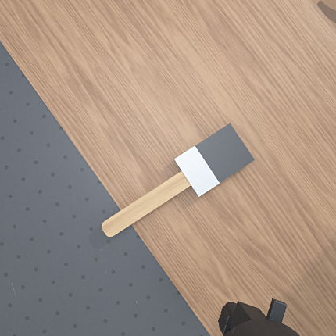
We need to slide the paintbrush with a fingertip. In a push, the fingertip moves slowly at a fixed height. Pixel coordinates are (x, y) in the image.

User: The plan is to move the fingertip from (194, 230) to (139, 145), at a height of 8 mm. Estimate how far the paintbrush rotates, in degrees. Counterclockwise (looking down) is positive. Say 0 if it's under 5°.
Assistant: -51
